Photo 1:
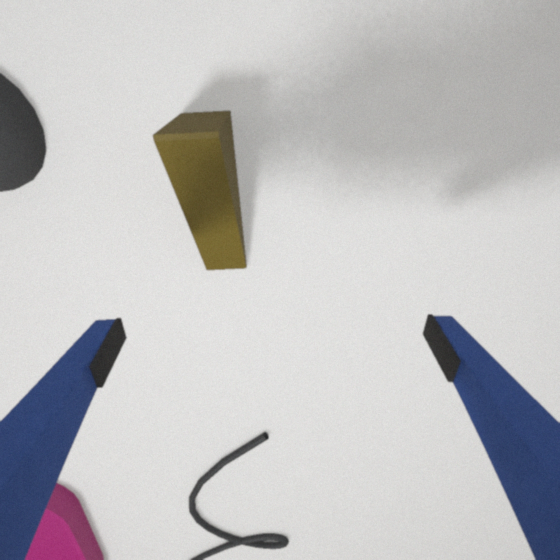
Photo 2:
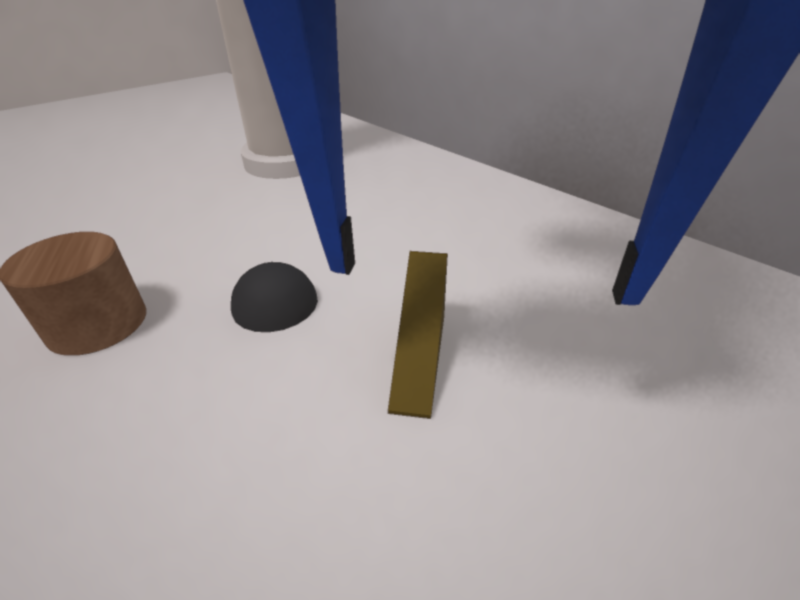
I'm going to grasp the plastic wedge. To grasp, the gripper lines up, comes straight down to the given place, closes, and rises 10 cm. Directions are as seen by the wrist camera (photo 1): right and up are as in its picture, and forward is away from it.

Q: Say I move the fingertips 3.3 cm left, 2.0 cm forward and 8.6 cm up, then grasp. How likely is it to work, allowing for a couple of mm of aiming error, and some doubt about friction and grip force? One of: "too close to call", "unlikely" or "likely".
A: too close to call

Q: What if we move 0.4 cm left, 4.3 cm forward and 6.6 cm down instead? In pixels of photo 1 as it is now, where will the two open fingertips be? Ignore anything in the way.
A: (154, 454) and (381, 449)

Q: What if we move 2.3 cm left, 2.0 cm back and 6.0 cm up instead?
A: (22, 138) and (375, 139)

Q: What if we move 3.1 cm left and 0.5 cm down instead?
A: (39, 341) and (340, 337)

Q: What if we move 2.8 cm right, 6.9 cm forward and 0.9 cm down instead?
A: (228, 327) and (426, 325)

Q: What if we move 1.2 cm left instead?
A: (91, 327) and (391, 323)

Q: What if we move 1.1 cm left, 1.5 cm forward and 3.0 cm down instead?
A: (113, 397) and (383, 393)

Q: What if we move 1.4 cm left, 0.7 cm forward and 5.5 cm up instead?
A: (95, 179) and (381, 178)

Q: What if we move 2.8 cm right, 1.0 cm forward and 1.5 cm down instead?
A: (208, 362) and (486, 358)
